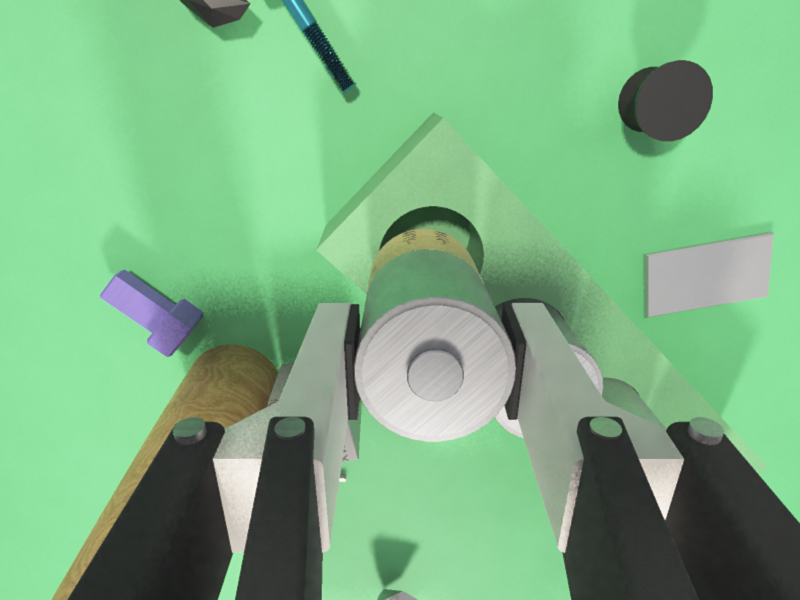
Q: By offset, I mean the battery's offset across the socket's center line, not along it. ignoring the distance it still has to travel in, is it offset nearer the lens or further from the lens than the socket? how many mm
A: further from the lens, 4 mm
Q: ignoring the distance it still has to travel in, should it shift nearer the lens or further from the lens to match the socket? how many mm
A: nearer the lens, 4 mm
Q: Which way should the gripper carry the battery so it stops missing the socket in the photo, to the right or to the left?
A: It should carry it to the right.
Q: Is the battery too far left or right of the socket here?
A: left
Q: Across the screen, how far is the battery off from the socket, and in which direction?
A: 4 mm to the left
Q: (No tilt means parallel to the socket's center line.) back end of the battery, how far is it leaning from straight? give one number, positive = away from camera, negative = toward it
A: -2.4°
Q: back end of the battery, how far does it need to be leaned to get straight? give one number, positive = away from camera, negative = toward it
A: +2.4°
